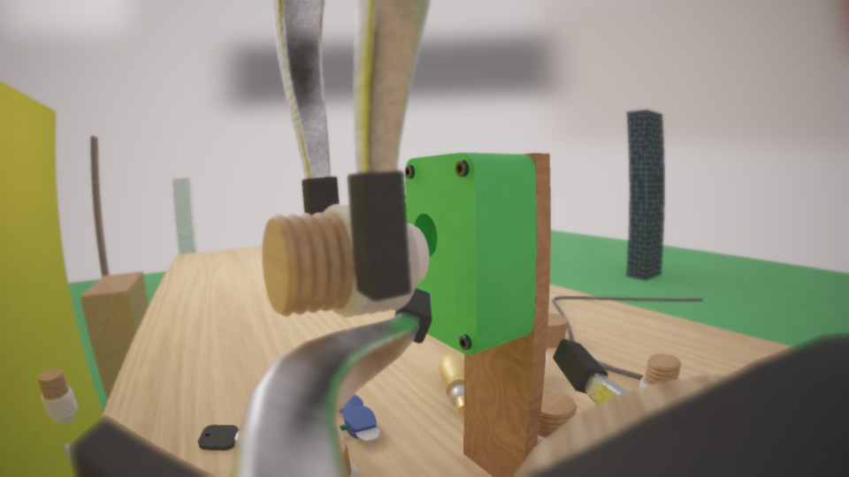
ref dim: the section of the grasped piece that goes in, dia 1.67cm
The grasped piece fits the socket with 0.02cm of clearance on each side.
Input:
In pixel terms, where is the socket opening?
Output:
(425, 235)

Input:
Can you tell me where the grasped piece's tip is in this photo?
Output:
(410, 254)

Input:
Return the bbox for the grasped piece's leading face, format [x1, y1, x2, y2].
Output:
[394, 224, 429, 284]

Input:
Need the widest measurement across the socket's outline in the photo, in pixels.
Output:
44 px

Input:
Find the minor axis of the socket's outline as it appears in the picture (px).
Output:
23 px

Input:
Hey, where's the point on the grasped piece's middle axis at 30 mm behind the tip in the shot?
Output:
(302, 263)

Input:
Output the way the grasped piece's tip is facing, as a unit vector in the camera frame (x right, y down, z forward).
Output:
[0.81, -0.04, 0.59]

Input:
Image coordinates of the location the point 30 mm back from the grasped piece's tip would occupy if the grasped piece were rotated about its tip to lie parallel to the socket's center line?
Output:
(300, 271)

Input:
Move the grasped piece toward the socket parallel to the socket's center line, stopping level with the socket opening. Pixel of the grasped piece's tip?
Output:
(495, 241)

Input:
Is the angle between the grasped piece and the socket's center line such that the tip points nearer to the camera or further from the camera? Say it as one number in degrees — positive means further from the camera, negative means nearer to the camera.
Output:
5

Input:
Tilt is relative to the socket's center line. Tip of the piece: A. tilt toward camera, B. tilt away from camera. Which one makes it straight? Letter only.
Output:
A

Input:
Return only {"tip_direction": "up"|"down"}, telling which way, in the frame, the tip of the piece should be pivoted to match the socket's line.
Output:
{"tip_direction": "up"}

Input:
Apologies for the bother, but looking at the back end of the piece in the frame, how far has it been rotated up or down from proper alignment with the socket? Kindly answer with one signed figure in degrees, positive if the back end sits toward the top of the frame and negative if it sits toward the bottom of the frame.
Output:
+3°

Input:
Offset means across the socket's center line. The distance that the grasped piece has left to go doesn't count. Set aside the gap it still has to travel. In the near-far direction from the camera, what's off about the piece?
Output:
It's too near the camera.

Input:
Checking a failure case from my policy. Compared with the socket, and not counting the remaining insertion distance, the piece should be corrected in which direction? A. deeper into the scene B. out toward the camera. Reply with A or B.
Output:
A
